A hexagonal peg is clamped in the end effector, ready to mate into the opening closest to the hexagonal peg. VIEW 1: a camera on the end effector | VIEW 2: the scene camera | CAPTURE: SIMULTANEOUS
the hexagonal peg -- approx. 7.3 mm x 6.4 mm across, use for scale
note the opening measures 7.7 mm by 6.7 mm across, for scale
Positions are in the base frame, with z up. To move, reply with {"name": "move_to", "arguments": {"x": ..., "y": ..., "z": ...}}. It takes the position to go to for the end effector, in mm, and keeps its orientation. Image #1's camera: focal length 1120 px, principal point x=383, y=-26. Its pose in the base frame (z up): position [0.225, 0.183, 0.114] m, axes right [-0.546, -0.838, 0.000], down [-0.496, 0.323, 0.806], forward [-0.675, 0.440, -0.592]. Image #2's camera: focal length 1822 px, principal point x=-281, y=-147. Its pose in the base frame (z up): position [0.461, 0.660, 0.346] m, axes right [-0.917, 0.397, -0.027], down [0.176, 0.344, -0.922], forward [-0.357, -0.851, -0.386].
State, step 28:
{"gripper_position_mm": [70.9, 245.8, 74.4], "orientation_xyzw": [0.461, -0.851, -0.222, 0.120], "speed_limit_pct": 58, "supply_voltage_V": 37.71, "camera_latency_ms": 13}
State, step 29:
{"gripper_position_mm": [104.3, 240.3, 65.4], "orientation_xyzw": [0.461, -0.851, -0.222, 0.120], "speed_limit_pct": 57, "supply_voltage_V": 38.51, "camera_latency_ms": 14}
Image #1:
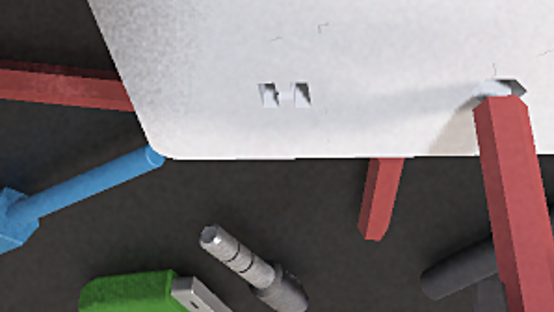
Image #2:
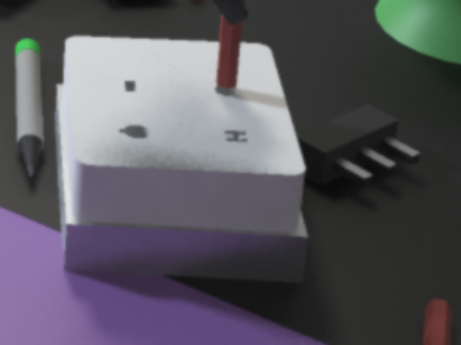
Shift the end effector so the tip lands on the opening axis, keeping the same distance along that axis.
{"name": "move_to", "arguments": {"x": 104.3, "y": 240.3, "z": 65.4}}
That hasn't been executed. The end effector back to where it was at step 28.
{"name": "move_to", "arguments": {"x": 70.9, "y": 245.8, "z": 74.4}}
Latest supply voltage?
38.51 V
